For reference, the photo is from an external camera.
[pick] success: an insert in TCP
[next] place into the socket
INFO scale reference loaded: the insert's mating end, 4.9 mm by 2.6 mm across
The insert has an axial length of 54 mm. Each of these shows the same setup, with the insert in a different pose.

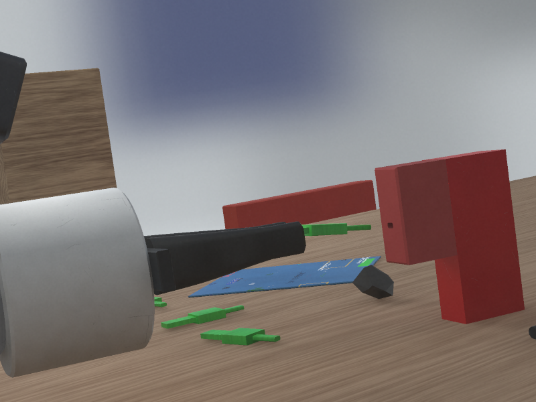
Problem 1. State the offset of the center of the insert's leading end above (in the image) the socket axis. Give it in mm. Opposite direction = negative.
1
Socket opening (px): (390, 225)

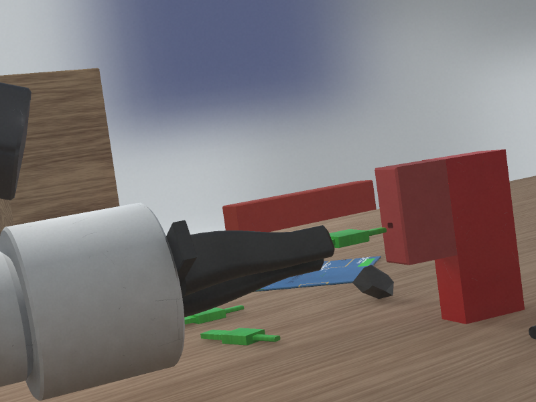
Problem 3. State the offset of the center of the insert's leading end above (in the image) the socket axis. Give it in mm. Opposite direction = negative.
-1
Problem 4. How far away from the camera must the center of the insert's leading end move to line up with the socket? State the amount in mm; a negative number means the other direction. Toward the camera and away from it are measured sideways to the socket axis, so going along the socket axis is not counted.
3
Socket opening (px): (390, 225)

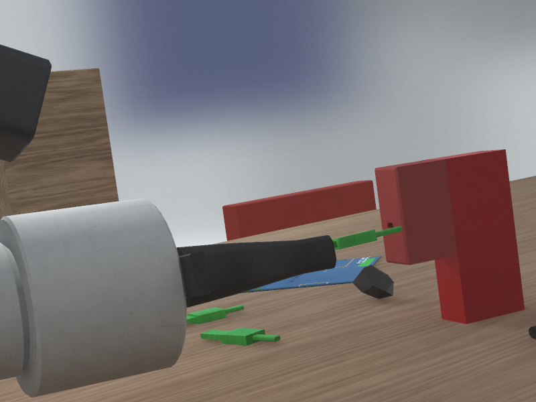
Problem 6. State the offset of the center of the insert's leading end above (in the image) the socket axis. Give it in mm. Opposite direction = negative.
-2
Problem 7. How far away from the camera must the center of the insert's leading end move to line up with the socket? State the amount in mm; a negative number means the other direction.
23
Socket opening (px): (390, 225)

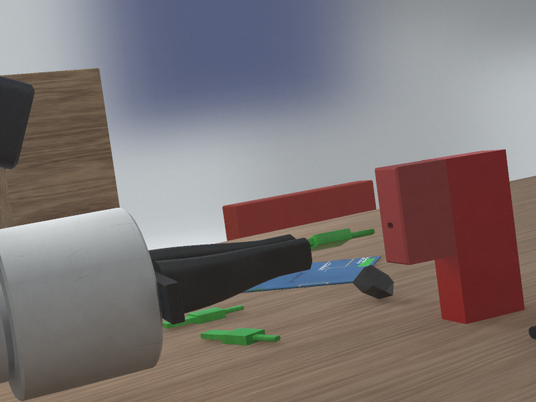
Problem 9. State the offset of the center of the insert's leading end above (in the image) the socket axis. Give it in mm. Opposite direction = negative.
-1
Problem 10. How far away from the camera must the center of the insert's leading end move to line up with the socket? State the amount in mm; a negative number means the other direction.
0
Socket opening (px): (390, 225)

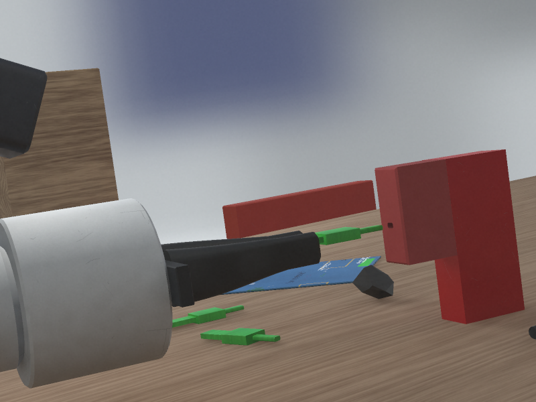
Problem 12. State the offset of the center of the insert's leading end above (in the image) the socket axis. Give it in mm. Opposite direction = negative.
0
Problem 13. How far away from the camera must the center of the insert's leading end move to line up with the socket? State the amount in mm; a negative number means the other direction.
0
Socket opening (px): (390, 225)

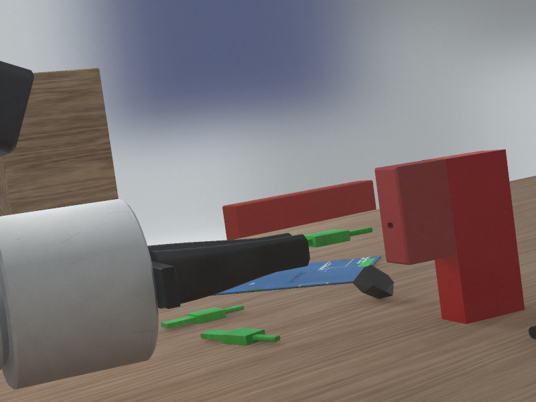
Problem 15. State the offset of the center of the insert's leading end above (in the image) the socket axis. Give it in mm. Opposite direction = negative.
0
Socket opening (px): (390, 225)

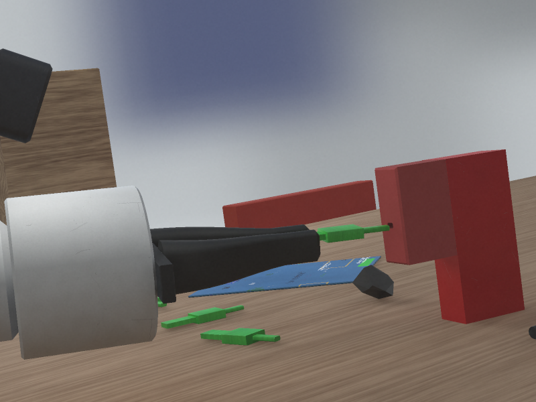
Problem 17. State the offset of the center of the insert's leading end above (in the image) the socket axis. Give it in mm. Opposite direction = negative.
-1
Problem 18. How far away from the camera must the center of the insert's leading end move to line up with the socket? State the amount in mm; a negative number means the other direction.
1
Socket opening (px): (390, 225)

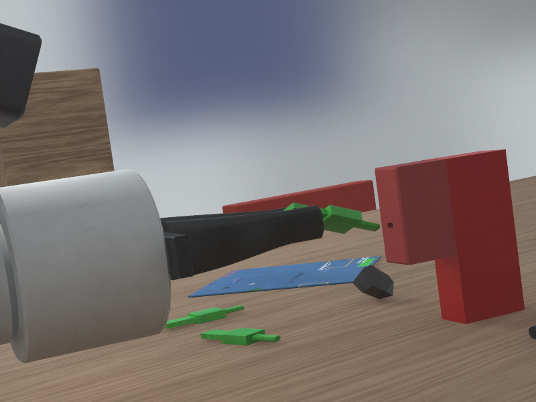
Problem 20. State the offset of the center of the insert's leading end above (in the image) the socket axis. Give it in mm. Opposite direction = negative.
0
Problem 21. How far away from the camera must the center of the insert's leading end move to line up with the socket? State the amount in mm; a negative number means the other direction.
3
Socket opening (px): (390, 225)
